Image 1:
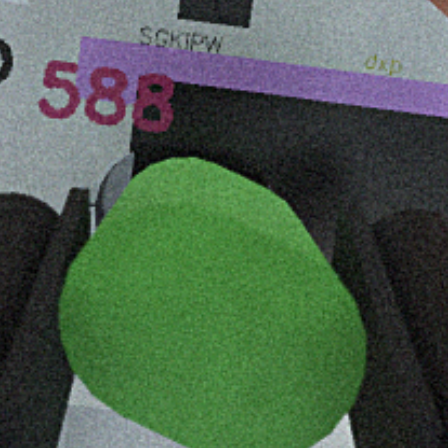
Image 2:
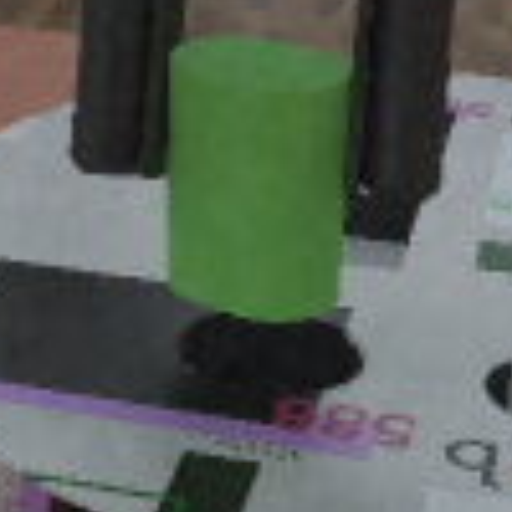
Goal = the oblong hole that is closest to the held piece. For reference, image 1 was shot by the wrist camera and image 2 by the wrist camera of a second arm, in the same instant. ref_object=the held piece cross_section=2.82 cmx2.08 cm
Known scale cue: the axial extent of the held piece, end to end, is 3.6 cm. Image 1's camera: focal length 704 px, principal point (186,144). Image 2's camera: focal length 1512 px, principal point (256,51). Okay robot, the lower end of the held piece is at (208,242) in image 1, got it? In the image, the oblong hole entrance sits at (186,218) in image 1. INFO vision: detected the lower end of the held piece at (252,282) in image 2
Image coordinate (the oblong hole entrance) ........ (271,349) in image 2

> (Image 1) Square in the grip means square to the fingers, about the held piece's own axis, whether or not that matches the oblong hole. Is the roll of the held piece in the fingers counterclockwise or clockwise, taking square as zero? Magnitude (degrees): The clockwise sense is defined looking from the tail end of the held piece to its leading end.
24° clockwise
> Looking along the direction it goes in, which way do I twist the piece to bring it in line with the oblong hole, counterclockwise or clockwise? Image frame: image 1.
Twist it 19° counterclockwise.
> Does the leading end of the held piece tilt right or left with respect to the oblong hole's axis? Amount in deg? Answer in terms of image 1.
0°
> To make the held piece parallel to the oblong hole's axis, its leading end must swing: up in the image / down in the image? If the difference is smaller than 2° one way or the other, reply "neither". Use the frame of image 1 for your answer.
neither
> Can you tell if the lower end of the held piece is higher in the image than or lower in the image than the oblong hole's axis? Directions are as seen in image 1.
lower
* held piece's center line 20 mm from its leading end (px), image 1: (210,283)
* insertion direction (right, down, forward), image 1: [0.03, -0.09, 1.00]
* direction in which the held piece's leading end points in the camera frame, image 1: [0.02, -0.09, 1.00]
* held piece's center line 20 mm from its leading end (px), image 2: (257,163)
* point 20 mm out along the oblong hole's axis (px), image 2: (276,233)
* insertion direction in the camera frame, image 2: [-0.03, 0.95, 0.32]
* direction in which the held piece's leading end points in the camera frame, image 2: [-0.03, 0.95, 0.32]
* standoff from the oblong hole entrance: 10.7 mm
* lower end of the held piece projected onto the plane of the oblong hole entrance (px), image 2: (250,343)
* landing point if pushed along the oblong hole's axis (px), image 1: (208,226)
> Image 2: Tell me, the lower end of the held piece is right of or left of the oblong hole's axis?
left
